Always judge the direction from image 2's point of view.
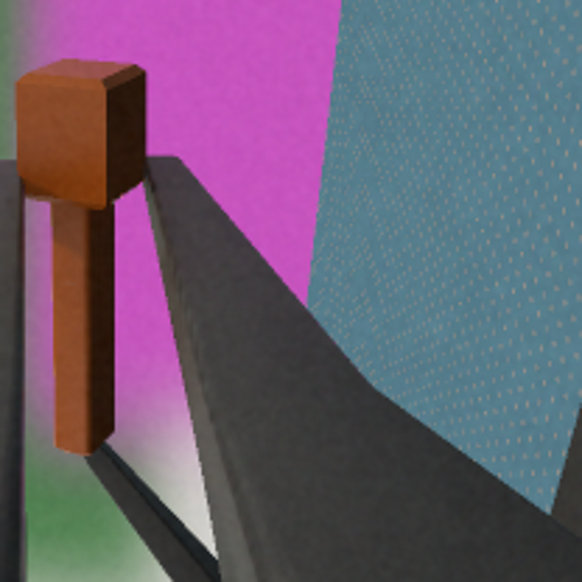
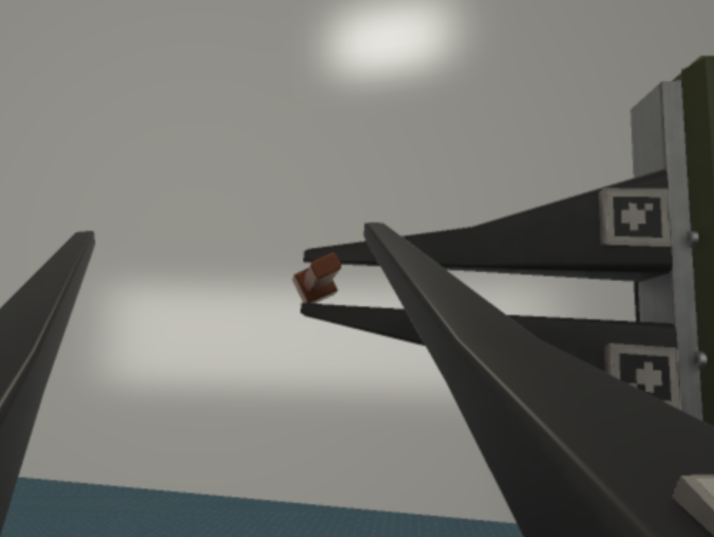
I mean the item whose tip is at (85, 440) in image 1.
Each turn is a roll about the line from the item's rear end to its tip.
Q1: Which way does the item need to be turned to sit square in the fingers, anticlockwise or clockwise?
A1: clockwise
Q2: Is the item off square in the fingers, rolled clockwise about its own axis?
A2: no
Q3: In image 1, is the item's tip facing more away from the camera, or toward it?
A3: away
